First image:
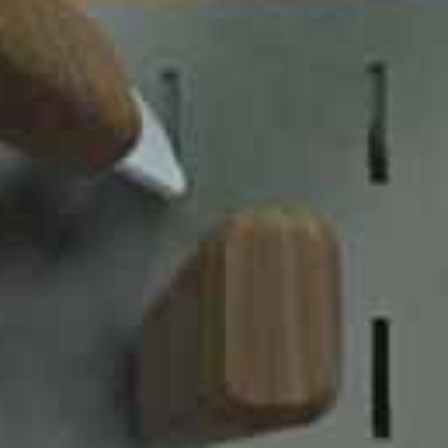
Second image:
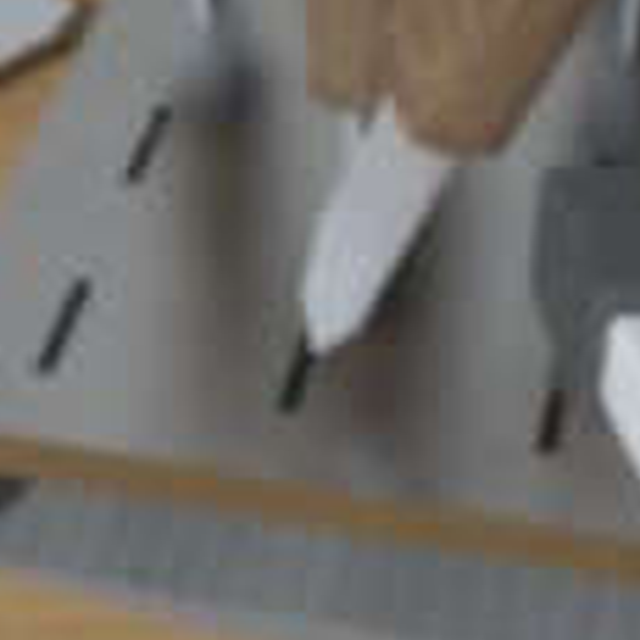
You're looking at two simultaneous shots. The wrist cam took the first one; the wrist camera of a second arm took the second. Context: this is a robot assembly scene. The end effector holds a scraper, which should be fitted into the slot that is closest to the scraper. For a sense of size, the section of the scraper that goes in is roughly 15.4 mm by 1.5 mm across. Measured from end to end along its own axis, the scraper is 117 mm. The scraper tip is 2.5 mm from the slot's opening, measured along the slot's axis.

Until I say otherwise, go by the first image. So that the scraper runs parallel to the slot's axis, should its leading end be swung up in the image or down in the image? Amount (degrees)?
up, 1°

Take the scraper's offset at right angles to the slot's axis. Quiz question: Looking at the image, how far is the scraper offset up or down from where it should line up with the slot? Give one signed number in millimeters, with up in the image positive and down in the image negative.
-4 mm

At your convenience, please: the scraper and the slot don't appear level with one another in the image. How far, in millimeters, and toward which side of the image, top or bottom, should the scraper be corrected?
Toward the top, 4 mm

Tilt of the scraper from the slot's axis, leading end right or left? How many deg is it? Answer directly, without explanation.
right, 22°

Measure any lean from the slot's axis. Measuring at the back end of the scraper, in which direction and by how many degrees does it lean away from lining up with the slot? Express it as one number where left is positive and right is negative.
+22°

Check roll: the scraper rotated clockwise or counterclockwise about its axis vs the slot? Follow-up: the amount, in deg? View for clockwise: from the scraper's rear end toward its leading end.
counterclockwise, 23°

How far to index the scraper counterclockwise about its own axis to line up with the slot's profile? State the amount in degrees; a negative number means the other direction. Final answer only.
-23
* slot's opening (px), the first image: (169,129)
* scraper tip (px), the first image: (171,155)
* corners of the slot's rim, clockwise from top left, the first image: (160,71), (177,70), (179,188), (161,189)
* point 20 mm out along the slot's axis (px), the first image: (183,98)
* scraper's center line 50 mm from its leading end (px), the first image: (41,74)
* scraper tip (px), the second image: (310,321)
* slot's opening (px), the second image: (302,361)
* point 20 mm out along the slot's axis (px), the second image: (299,223)
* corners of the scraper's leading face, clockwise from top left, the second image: (302,293), (308,293), (319,350), (313,349)
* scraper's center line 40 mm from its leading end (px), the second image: (451,69)
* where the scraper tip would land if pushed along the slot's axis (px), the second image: (311,338)
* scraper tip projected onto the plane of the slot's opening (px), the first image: (169,158)
